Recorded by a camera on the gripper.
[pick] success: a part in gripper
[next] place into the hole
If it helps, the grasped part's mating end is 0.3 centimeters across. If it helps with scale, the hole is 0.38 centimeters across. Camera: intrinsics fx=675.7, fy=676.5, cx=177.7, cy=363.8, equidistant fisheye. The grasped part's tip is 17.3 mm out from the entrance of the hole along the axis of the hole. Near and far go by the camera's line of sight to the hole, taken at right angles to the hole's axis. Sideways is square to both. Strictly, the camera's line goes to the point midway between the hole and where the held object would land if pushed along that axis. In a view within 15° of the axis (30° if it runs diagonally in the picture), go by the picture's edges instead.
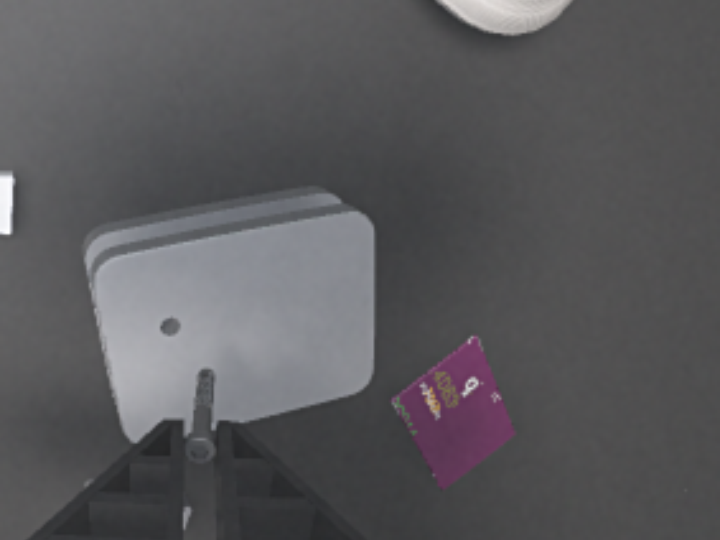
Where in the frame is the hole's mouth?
(170, 326)
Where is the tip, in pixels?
(206, 375)
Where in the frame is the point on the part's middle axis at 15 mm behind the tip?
(202, 423)
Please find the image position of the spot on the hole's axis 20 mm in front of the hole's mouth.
(196, 378)
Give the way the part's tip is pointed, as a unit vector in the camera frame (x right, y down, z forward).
[0.08, -0.47, 0.88]
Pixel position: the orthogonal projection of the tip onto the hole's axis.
(192, 370)
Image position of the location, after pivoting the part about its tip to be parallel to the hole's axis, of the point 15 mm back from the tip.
(231, 423)
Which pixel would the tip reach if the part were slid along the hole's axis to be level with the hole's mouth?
(183, 331)
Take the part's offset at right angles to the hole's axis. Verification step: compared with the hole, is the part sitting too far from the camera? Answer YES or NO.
YES
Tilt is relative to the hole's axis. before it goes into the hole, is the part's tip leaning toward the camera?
no
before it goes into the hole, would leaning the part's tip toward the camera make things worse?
no
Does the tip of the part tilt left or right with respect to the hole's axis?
Right
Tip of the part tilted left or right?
Right
